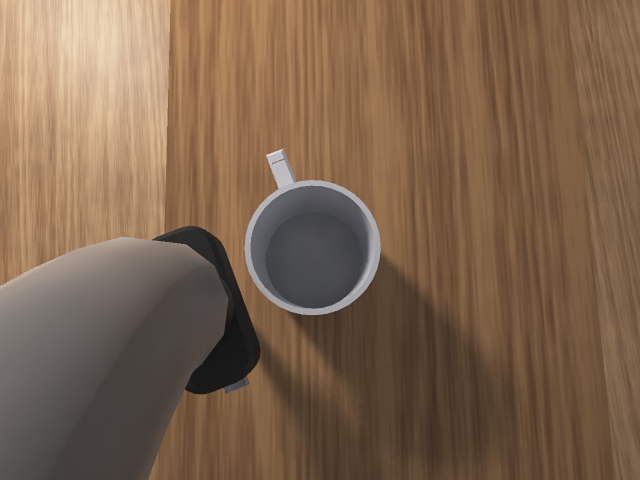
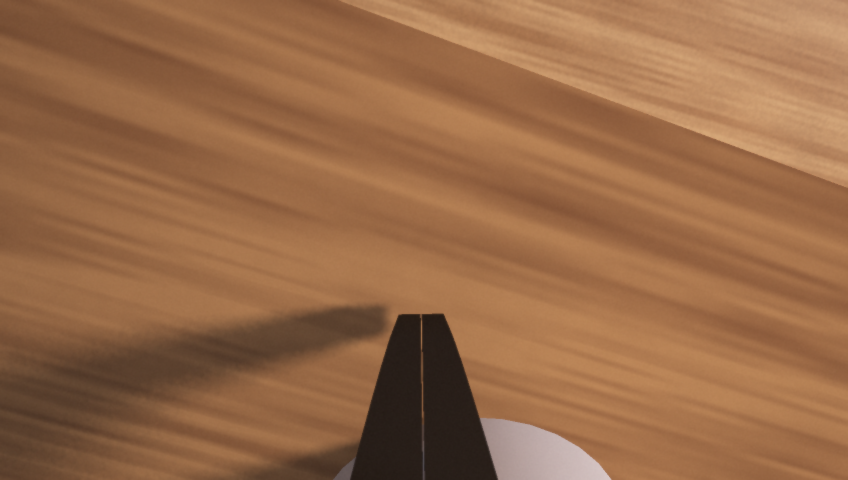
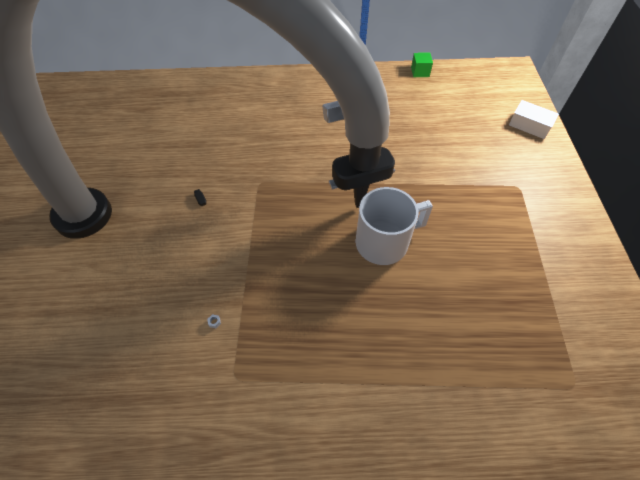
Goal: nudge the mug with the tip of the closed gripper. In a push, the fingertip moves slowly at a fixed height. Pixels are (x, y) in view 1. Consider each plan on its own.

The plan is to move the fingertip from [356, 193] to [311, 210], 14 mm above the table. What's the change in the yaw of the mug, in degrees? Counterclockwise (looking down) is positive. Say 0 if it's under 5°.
20

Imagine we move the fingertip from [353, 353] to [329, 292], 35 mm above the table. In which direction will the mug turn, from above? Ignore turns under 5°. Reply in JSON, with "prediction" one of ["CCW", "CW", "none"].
{"prediction": "none"}

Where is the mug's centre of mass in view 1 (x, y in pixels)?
[310, 247]
